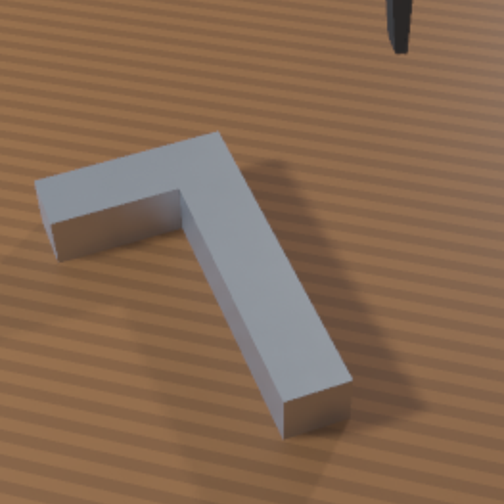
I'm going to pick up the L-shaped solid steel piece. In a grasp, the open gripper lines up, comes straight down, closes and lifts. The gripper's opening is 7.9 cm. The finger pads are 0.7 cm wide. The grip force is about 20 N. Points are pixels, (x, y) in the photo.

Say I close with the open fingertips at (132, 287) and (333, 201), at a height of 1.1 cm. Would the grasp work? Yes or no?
Yes
